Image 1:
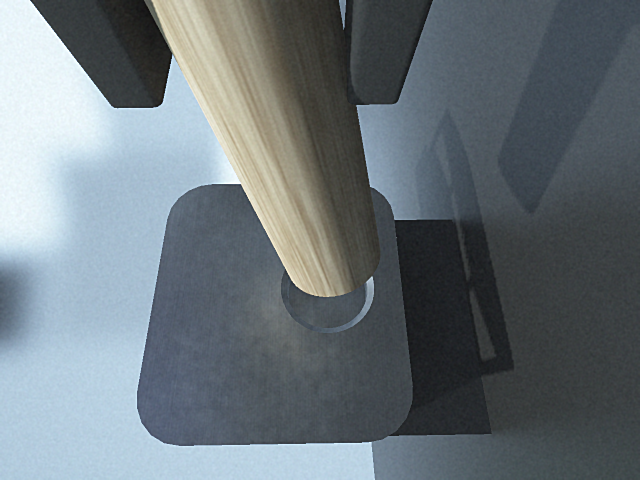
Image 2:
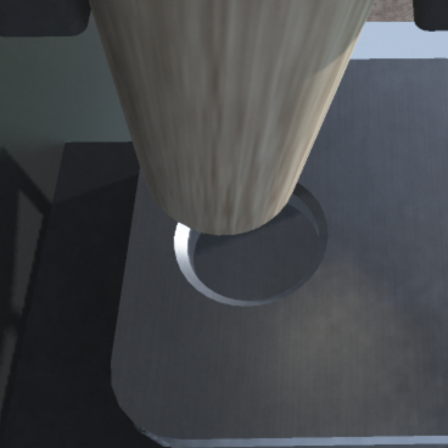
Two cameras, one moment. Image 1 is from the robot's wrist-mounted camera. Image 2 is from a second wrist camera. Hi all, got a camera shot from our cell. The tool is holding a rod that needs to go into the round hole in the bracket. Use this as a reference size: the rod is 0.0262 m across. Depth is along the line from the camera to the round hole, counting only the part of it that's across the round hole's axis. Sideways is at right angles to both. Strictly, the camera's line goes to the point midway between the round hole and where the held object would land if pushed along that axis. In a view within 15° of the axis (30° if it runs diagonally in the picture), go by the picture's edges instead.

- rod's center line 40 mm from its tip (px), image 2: (228, 37)
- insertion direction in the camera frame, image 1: [0.00, 0.40, 0.92]
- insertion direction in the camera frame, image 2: [0.00, 0.40, 0.92]
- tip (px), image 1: (332, 255)
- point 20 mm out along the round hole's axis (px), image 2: (233, 182)
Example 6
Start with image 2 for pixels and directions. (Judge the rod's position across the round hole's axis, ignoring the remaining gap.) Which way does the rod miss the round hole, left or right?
left
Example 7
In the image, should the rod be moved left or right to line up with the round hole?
Right
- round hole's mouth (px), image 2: (251, 235)
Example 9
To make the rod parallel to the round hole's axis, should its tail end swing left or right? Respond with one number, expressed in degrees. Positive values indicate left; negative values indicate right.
+7
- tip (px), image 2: (221, 160)
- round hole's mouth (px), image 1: (327, 286)
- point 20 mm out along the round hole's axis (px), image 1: (329, 264)
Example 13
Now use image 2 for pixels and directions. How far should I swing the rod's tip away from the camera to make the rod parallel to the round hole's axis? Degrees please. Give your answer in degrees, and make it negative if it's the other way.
-19
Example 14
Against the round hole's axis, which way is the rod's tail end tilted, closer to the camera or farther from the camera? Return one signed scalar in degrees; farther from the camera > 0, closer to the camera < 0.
-19
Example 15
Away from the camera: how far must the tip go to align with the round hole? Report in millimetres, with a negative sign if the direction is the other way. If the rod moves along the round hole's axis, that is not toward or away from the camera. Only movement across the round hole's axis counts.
-0.3
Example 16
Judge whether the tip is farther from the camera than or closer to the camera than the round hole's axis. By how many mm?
farther, 0.3 mm
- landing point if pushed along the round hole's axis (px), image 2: (247, 235)
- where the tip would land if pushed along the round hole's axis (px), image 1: (329, 286)
